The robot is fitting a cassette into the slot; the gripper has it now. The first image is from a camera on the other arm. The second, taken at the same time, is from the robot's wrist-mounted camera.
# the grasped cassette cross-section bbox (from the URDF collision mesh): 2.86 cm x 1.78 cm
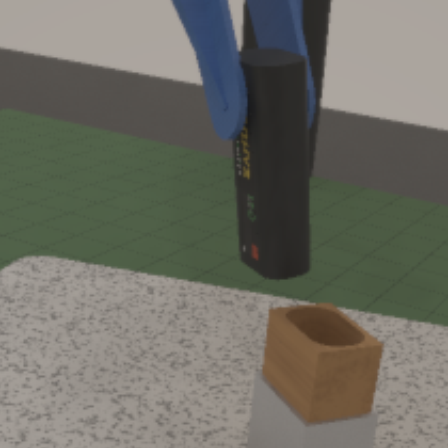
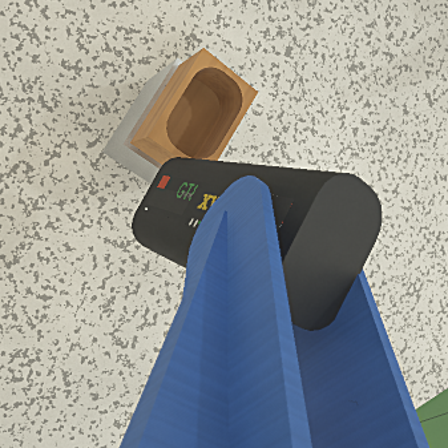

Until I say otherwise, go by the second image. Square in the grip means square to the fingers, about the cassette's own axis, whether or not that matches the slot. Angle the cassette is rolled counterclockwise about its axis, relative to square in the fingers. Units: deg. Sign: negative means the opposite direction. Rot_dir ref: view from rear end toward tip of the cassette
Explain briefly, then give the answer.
Across its tip, its midline runs from (147, 248) to (194, 163)
Square in the fingers, that would run from (146, 248) to (195, 164)
So it's rolled about 2° counterclockwise
Final answer: 2
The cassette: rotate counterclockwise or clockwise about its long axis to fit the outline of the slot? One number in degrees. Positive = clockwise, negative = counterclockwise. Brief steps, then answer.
Across its tip, its midline runs from (147, 248) to (194, 163)
Matched to the slot, that would run from (146, 247) to (196, 164)
So it's rolled about 2° counterclockwise
Final answer: 2
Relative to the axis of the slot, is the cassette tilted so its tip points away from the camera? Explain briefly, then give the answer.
Tip at (171, 205)
50 mm back along its center line: (274, 235)
If it were straight, that would be at (247, 214)
The difference has a component of 25.0 px away from the camera
At about 4.42 px/mm, that's 25.0 / 4.42 = 5.7 mm
Its rear end leans asin(5.7 / 50) = 7° that way, so its tip points toward the camera
Final answer: No
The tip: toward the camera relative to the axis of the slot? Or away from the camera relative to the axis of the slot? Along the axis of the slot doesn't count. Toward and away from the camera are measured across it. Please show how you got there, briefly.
The second image: tip at (171, 205), slot at (205, 113)
The first image: tip at (274, 262), slot at (324, 325)
Let g be the gap along the axis, d the offset away from the second image's camera, and s the offset downward in the second image
s ≈ 25.9 mm
In the second image it looks -18.4 mm out along the axis: 0.39 g + 0.9 d - 0.19 s = -18.4
In the first image it looks 19.0 mm out along the axis: 0.92 g - 0.39 d + 0.11 s = 19.0
Solving: g = 9.5 mm, d = -19.1 mm
Final answer: Toward
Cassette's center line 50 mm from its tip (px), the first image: (268, 114)
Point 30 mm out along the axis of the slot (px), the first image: (337, 235)
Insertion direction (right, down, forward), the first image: [-0.08, 0.88, 0.47]
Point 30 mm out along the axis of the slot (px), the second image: (247, 98)
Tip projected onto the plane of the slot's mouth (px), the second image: (162, 204)
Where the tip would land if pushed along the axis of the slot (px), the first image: (271, 289)
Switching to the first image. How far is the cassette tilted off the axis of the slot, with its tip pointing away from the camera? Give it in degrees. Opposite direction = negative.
4
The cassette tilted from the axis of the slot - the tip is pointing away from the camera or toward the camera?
Away
